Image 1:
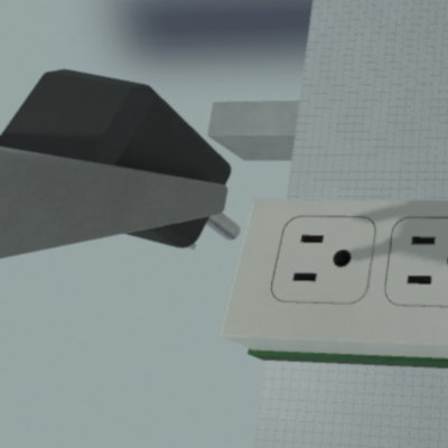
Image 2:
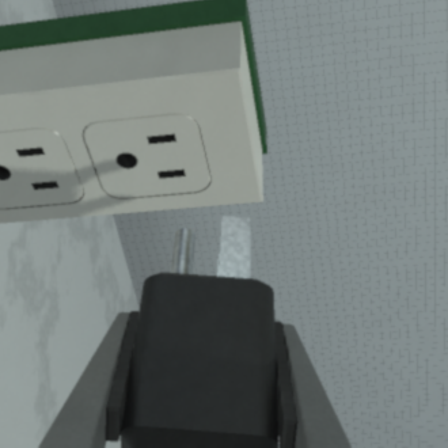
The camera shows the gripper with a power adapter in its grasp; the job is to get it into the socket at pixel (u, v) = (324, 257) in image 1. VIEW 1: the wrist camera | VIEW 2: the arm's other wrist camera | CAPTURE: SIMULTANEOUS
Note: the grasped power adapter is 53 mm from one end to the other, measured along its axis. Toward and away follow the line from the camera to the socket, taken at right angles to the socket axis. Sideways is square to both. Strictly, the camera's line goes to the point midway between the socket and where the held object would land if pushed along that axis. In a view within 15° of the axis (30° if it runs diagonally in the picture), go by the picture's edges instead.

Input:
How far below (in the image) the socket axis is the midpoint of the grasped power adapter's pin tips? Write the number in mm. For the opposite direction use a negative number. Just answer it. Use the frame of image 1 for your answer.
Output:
13.5
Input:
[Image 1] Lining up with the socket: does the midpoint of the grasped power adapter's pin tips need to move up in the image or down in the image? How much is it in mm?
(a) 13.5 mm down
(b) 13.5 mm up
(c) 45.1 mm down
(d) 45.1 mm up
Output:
b
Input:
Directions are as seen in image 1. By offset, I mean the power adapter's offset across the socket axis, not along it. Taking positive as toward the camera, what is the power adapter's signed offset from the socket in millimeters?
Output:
-13.8 mm
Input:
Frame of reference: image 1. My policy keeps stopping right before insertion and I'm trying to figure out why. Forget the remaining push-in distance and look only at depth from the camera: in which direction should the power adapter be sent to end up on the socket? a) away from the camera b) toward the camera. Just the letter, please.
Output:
b
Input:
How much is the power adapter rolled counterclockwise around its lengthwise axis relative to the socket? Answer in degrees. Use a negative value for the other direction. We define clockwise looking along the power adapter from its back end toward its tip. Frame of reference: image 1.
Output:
-12
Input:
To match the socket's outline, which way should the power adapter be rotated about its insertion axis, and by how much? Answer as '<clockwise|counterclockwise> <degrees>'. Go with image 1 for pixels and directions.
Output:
counterclockwise 12
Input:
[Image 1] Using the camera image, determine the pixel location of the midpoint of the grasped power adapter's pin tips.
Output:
(213, 227)
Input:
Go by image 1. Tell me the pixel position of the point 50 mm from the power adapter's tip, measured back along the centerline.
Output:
(76, 127)
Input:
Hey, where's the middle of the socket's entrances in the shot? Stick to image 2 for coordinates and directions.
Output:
(148, 158)
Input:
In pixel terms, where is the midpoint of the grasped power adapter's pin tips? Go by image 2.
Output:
(211, 235)
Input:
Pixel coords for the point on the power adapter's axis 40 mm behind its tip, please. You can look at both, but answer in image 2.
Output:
(200, 404)
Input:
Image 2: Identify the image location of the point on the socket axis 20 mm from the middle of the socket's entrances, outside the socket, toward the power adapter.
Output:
(138, 213)
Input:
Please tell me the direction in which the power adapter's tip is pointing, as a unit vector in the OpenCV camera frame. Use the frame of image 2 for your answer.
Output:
[0.06, -0.63, 0.78]
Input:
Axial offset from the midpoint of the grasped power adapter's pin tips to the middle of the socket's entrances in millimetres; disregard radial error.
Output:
31.5 mm
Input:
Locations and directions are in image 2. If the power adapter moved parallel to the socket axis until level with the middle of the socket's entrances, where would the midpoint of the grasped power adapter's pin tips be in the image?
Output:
(216, 143)
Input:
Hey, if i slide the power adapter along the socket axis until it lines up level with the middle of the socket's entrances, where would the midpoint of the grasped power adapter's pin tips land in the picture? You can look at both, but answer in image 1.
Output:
(264, 265)
